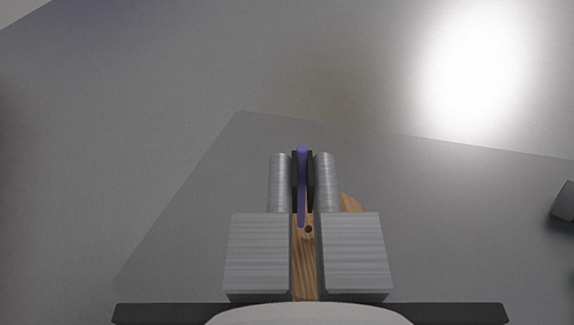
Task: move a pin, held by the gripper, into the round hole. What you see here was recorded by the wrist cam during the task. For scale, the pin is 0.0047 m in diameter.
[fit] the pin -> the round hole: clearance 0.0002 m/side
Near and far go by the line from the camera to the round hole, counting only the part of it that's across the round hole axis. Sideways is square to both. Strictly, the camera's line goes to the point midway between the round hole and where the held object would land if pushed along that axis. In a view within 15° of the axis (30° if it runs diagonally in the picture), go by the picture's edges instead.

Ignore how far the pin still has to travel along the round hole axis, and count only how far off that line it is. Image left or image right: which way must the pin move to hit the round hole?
Image right
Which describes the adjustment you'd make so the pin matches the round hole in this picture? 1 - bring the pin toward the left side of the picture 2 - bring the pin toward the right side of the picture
2
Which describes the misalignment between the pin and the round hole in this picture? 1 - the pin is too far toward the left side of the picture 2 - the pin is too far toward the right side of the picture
1
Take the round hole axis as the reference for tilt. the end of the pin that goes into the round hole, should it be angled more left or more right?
right
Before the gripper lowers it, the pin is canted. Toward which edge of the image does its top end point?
Right
